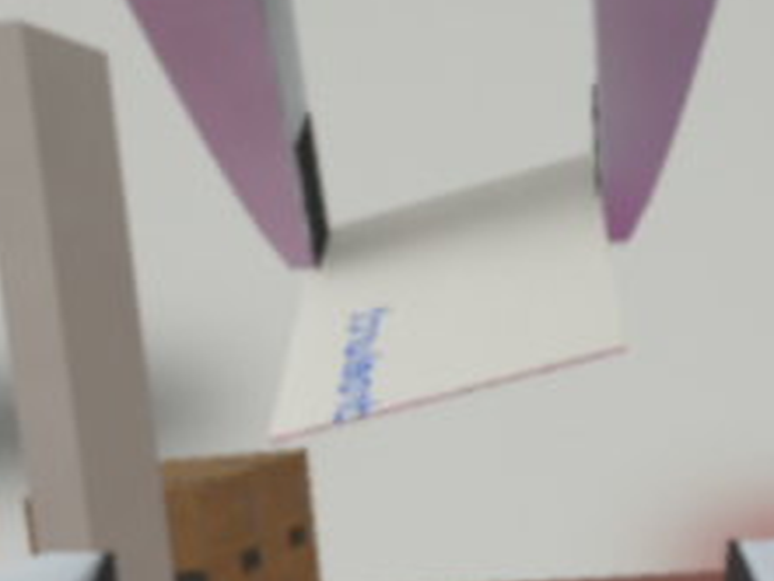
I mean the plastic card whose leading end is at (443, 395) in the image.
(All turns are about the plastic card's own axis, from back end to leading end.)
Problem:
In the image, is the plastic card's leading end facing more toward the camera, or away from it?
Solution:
Toward
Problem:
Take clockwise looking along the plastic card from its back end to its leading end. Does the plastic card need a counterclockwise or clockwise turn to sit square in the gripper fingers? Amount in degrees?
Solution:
Counterclockwise, 10°
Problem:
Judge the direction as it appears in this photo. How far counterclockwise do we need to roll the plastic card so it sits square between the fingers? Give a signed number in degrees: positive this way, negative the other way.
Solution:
-10
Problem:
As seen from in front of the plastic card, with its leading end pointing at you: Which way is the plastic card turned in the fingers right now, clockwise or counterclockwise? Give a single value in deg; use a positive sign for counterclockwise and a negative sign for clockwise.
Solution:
10
